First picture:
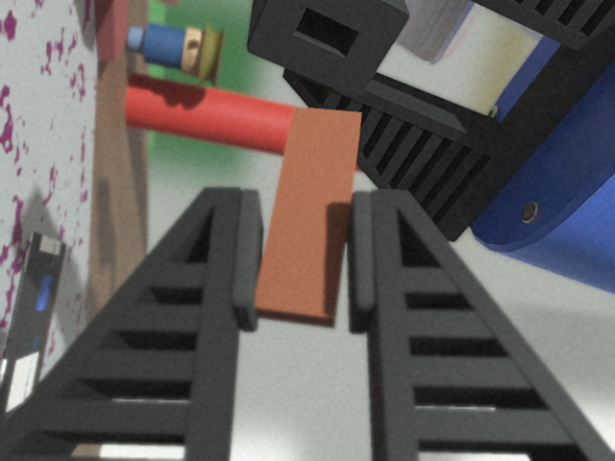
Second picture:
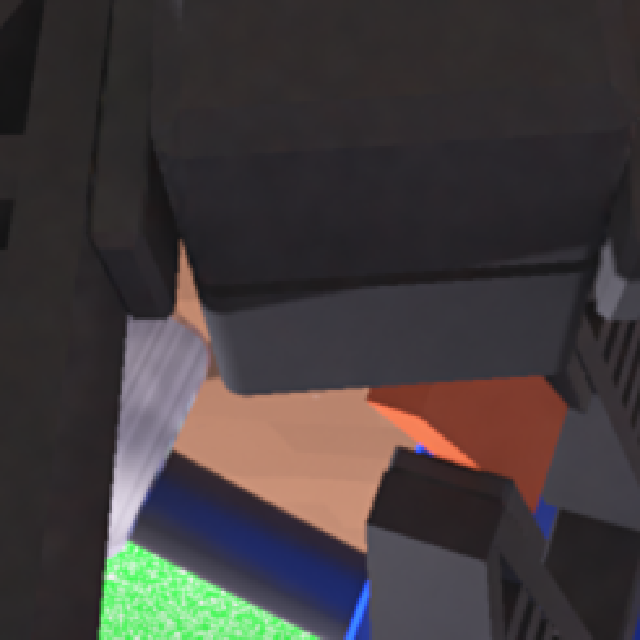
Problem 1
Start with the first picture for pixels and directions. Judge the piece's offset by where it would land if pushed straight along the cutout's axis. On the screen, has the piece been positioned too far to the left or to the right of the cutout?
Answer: It has been positioned too far to the left.
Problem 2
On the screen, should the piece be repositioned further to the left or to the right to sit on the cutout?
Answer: It should be repositioned further to the right.
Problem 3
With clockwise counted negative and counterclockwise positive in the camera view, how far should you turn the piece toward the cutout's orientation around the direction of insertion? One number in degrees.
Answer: -26.7°
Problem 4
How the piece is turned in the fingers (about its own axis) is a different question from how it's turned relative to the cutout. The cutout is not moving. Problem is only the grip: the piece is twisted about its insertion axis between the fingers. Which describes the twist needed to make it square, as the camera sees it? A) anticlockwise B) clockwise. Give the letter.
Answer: B
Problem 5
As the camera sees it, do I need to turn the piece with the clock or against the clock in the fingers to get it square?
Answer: with
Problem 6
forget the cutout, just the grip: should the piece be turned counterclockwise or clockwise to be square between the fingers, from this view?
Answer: clockwise
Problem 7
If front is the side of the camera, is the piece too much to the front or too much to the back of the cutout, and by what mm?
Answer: Too much to the back, 1.8 mm.
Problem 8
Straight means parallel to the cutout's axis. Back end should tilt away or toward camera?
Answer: toward
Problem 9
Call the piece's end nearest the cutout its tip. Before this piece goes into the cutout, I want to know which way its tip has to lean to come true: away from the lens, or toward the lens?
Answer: Away from the lens
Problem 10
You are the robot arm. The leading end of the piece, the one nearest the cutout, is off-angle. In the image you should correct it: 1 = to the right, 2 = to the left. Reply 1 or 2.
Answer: 2
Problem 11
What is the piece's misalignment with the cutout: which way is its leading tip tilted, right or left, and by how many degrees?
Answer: Right, 11.6 degrees
